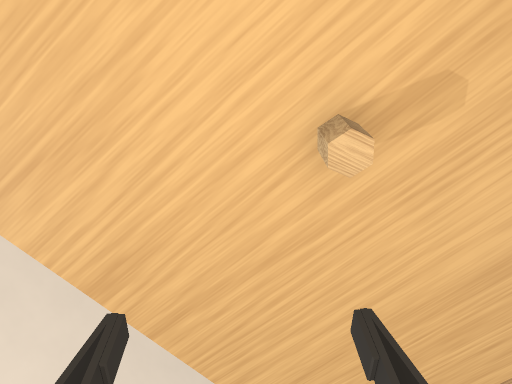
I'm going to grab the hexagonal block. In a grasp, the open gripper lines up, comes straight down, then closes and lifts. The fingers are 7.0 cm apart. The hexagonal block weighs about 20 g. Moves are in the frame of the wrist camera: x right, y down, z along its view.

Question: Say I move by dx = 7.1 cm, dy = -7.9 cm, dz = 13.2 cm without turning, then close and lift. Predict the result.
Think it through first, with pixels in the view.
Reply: Open fingertips: (302, 135) and (404, 135)
Their height above the table: 4.1 cm
Way in: clear.
Between the pads: nothing. They close 0.3 cm short of it.
Answer: The fingers miss it, and close on air.
